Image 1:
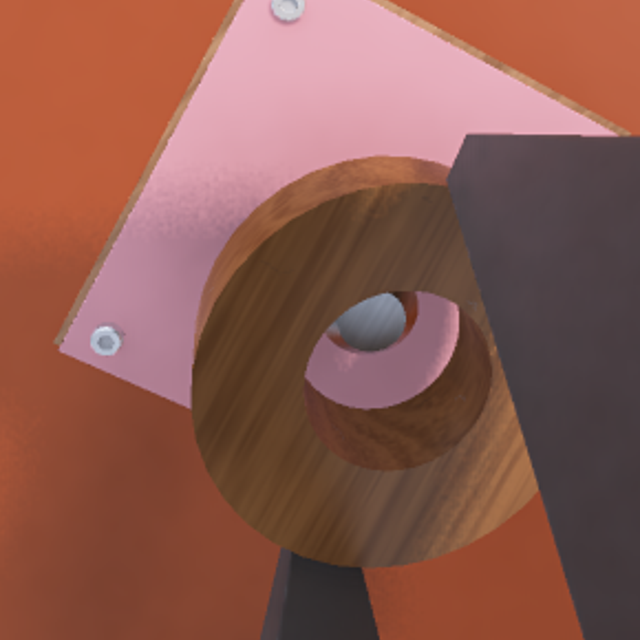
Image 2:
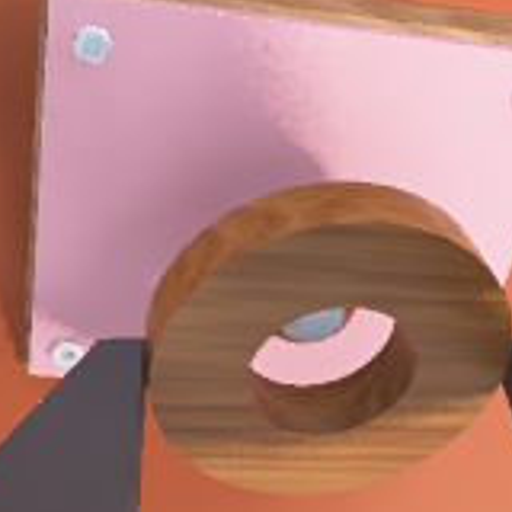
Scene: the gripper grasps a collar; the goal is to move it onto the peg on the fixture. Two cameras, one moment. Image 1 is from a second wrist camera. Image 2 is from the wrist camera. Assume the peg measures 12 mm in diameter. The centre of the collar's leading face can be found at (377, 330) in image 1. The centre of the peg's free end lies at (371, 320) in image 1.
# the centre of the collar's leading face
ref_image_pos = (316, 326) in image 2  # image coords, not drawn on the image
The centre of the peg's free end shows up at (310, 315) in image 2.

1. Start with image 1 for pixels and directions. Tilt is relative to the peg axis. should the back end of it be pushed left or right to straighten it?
left

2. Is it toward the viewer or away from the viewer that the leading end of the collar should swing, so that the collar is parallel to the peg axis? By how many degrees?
toward, 1°

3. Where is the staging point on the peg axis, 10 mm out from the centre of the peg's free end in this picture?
(390, 388)

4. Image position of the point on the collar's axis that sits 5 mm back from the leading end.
(390, 361)

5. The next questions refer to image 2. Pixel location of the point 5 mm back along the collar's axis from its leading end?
(325, 356)

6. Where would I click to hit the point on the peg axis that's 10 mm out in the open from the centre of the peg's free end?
(324, 371)

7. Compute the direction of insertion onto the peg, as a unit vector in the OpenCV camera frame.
[-0.03, -0.51, 0.86]

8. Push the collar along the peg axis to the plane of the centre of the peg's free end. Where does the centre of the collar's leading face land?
(313, 316)

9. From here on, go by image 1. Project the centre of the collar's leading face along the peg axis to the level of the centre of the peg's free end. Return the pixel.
(374, 318)
